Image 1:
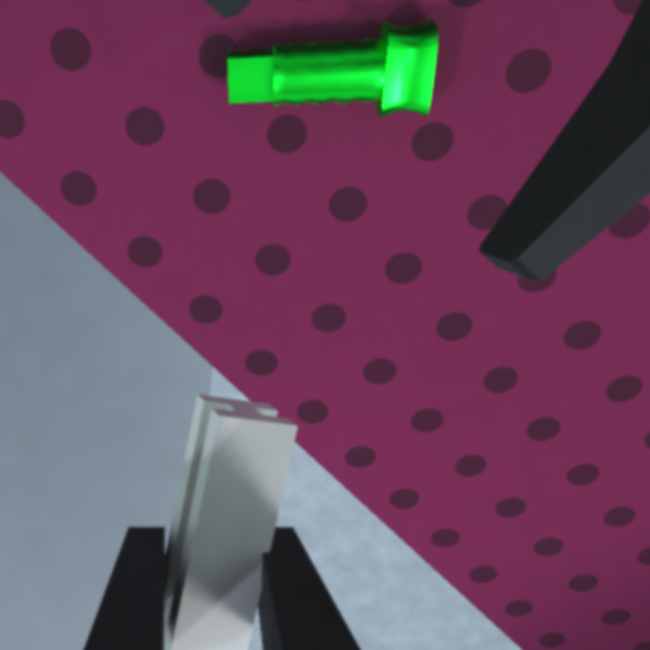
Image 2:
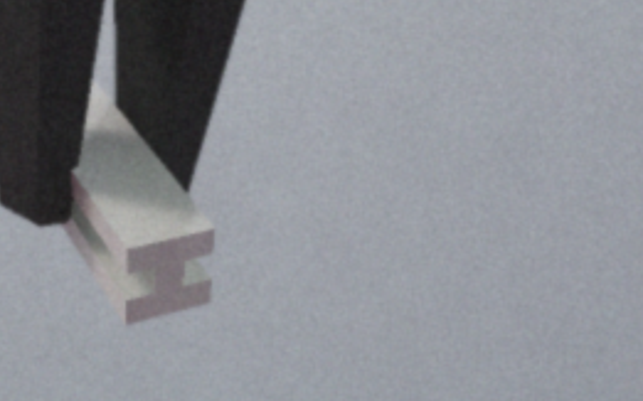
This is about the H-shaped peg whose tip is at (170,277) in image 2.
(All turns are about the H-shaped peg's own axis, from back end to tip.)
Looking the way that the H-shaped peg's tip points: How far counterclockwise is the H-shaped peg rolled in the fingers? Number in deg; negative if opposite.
-13
